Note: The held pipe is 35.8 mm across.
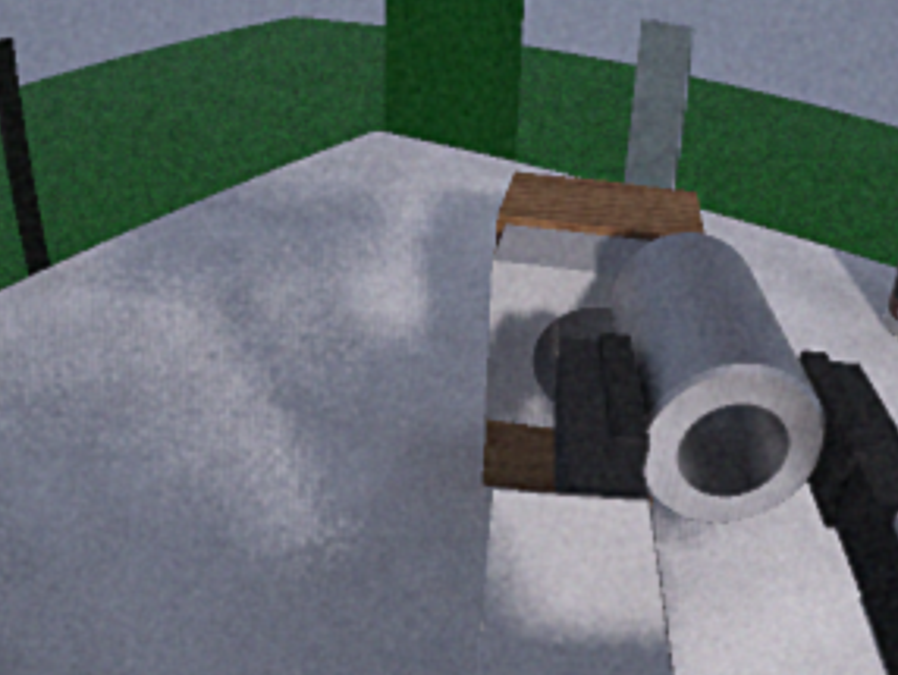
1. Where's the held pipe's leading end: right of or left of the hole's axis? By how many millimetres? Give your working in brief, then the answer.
Tip at [684, 301], hole at [597, 365]
Gap along the axis ≈ 13.8 mm
Pushed straight in, it lands at [681, 276]
Its miss has a component of 84.1 px right
Scale that way ≈ 3.74 px/mm
Offset = 84.1 / 3.74 = 22.5 mm
Answer: 22.5 mm right

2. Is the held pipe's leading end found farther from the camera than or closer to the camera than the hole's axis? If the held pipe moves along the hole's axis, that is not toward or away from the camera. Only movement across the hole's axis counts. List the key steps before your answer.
Tip at [684, 301], hole at [597, 365]
Gap along the axis ≈ 13.8 mm
Pushed straight in, it lands at [681, 276]
Its miss has a component of 89.4 px closer to the camera
Scale that way ≈ 3.3 px/mm
Offset = 89.4 / 3.3 = 27.1 mm
Answer: Closer

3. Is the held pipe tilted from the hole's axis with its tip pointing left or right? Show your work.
Tip at [684, 301]
50 mm back along its center line: [723, 418]
If it were straight, that would be at [695, 422]
The difference has a component of 27.3 px right
At about 5.16 px/mm, that's 27.3 / 5.16 = 5.3 mm
Its rear end leans asin(5.3 / 50) = 6° that way, so its tip points left
Answer: Left
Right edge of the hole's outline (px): [663, 365]
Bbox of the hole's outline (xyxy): [532, 307, 663, 418]
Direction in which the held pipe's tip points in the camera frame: [0.08, -0.49, 0.87]
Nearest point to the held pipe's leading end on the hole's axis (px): [595, 393]
